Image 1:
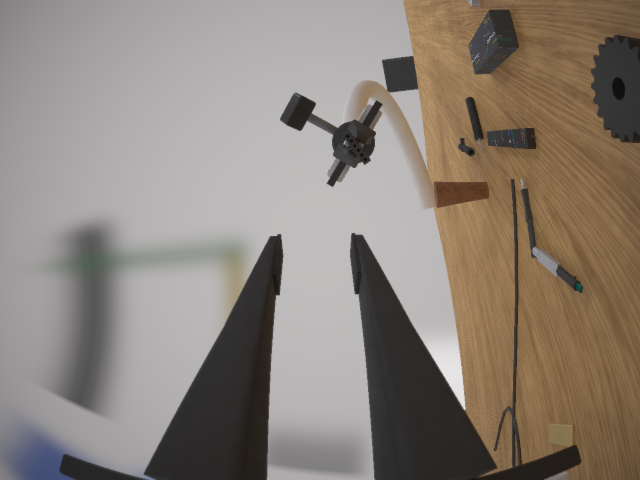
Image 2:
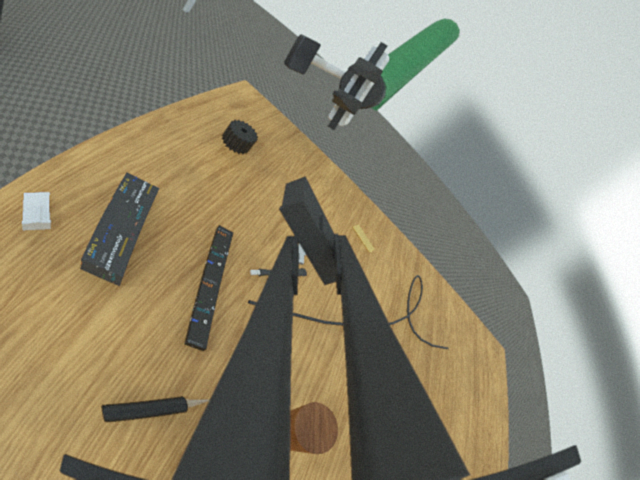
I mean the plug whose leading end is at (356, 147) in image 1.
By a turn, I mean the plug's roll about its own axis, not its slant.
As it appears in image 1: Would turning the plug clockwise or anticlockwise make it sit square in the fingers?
Anticlockwise

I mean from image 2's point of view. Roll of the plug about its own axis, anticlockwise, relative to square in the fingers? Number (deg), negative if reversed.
23

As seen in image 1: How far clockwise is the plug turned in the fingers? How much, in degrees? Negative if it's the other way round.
23

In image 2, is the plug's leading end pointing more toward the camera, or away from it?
Away

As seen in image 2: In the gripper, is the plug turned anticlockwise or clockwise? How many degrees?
Anticlockwise, 23°
